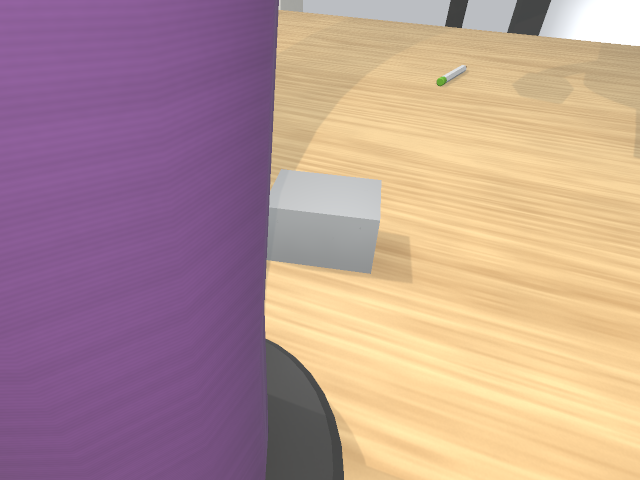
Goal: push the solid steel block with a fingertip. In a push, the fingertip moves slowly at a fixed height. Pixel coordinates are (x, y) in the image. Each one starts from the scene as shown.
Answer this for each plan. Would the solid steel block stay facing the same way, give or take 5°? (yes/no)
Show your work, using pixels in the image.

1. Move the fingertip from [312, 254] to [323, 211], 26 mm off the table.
Center of mass: [324, 219]
The line of the push goes through the center of mass.
That leaves almost no lever to turn it.
Answer: yes

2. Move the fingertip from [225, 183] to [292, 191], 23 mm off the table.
Center of mass: [324, 219]
Looking along the push, its line passes 12 mm left of the center of mass.
Pushing on the left turns it clockwise.
Answer: no

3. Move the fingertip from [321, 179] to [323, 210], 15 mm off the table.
Center of mass: [324, 219]
The line of the push goes through the center of mass.
That leaves almost no lever to turn it.
Answer: yes
